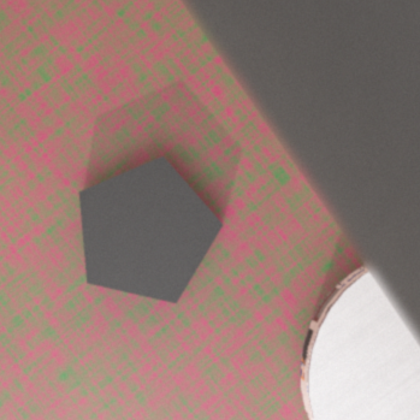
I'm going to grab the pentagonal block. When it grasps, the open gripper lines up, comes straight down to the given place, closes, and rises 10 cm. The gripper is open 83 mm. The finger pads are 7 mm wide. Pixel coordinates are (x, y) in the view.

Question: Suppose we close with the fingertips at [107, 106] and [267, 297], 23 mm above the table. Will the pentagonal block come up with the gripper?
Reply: No.
